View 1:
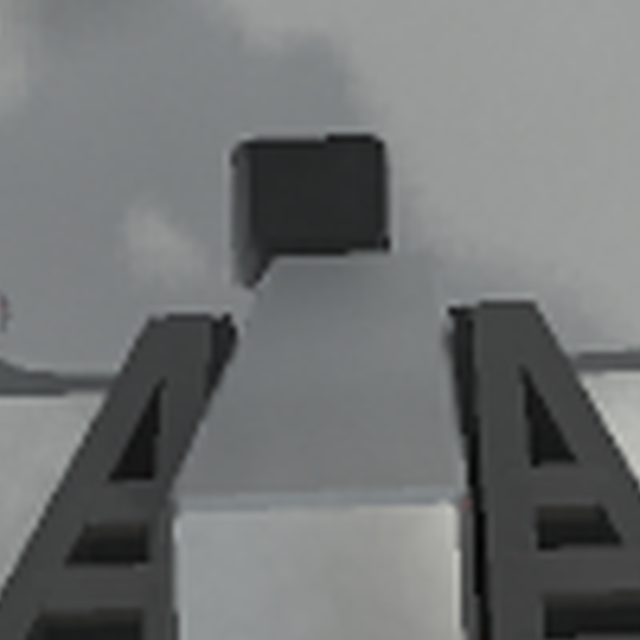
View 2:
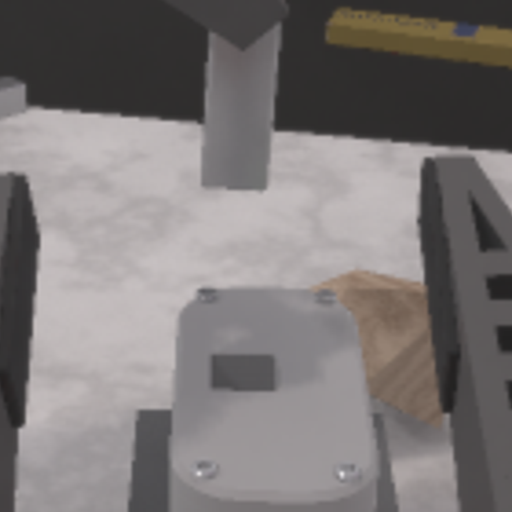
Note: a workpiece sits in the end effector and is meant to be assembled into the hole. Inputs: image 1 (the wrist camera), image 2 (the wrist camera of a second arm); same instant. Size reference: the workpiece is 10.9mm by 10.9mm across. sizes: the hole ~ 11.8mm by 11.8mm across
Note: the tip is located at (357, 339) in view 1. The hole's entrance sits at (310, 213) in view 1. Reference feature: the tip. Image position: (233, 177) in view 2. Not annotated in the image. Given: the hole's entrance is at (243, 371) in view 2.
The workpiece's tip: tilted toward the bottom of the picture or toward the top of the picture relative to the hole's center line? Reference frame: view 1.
Down
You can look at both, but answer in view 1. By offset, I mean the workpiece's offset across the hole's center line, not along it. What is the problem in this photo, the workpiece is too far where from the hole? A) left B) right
B
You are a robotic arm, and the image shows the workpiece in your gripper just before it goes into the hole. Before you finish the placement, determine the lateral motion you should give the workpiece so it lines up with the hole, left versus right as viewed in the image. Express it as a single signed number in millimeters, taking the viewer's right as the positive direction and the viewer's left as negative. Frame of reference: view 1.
-3.6 mm
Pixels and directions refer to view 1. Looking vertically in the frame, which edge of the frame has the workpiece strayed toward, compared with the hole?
The bottom edge
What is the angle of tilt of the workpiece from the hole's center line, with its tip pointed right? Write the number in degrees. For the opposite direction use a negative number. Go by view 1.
1
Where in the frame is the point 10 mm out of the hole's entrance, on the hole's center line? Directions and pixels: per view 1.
(308, 232)
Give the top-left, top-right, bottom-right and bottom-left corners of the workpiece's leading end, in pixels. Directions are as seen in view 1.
(275, 264), (433, 258), (439, 415), (281, 421)
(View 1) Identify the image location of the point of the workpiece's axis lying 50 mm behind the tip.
(337, 507)
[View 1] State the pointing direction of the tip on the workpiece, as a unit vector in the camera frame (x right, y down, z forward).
[0.02, -0.05, 1.00]
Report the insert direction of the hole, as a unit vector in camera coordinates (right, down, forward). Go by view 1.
[0.00, -0.09, 1.00]
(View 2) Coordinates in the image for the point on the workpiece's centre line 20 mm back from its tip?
(242, 62)
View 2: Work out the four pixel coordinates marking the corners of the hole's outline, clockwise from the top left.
(209, 352), (276, 353), (278, 390), (209, 389)
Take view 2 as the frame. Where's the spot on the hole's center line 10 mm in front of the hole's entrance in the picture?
(244, 320)
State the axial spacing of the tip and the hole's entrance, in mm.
38.5 mm
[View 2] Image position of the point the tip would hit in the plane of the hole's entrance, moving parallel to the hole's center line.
(228, 381)
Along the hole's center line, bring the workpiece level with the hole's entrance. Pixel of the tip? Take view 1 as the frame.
(357, 245)
